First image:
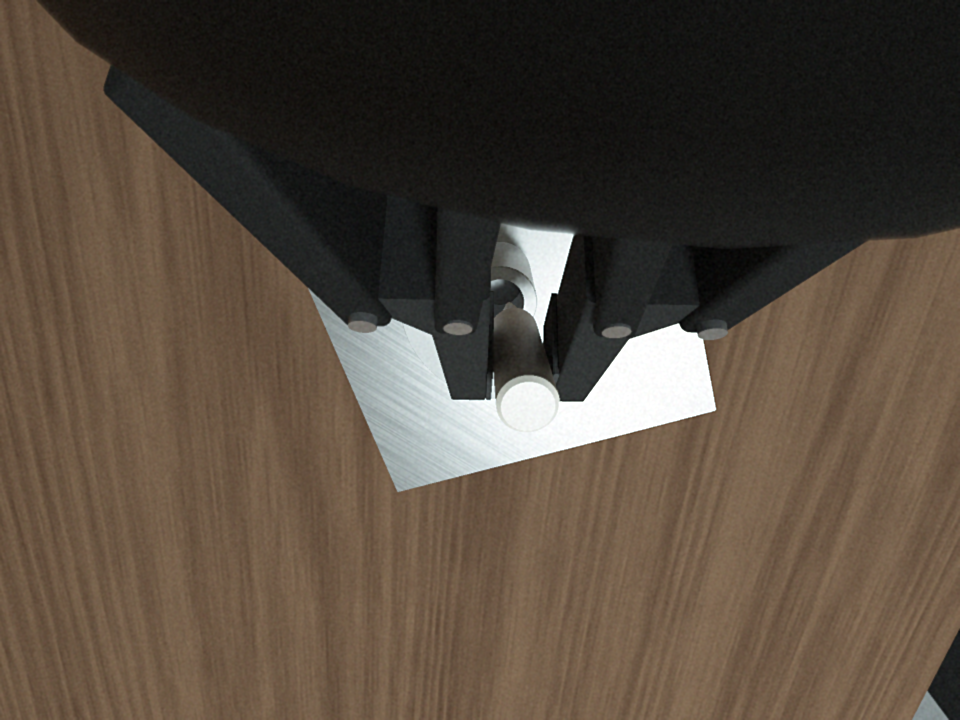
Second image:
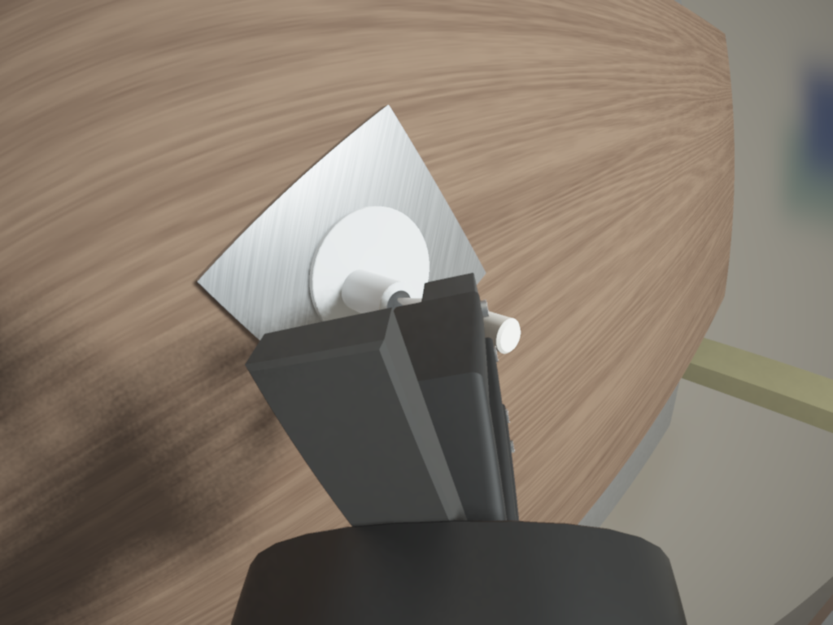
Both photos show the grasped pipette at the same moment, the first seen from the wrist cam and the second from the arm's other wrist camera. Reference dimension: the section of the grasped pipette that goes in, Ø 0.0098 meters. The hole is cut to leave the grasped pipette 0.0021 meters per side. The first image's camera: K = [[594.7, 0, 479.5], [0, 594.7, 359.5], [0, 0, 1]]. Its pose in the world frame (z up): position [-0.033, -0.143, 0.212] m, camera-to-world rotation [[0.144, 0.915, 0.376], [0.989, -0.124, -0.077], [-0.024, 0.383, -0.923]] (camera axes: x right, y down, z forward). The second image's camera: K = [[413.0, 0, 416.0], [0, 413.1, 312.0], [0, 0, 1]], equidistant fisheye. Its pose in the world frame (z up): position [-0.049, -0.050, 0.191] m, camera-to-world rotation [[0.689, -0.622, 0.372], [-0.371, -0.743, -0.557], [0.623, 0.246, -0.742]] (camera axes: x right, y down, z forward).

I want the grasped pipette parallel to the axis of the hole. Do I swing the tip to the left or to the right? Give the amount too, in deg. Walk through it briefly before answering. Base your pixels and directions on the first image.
Tip at (509, 305)
50 mm back along its center line: (522, 375)
If it were straight, that would be at (514, 375)
The difference has a component of 7.9 px to the right
At about 4.69 px/mm, that's 7.9 / 4.69 = 1.7 mm
Its tail end leans asin(1.7 / 50) = 2° that way, so its tip points to the left
Final answer: 2° right

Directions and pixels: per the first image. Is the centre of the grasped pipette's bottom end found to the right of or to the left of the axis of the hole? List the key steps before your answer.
Tip at (509, 305), hole at (500, 302)
Gap along the axis ≈ 0.2 mm
Pushed straight in, it lands at (509, 305)
Its miss has a component of 8.9 px to the right
Scale that way ≈ 3.44 px/mm
Offset = 8.9 / 3.44 = 2.6 mm
Final answer: right

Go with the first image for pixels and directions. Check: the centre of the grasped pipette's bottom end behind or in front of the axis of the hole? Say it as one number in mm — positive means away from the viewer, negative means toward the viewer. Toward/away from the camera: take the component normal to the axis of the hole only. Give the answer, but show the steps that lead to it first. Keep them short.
The first image: tip at (509, 305), hole at (500, 302)
The second image: tip at (399, 299), hole at (399, 305)
Let g be the gap along the axis, d the offset away from the first image's camera, and s the offset to the right in the first image
s ≈ 2.6 mm
In the first image it looks 0.8 mm out along the axis: 0.29 g + 0.96 d - 0.02 s = 0.8
In the second image it looks -1.0 mm out along the axis: 0.64 g + 0.48 d - 0.6 s = -1.0
Solving: g = 0.3 mm, d = 0.8 mm
Final answer: +0.8
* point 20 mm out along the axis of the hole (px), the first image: (500, 325)
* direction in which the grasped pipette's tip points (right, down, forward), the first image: [-0.01, -0.38, 0.92]
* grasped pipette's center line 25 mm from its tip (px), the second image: (435, 311)
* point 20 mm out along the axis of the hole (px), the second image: (427, 316)
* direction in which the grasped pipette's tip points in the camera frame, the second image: [-0.61, -0.22, 0.76]
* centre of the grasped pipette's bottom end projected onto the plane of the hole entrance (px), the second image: (398, 299)

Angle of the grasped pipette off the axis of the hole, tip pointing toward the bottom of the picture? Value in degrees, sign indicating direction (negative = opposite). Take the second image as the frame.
+1
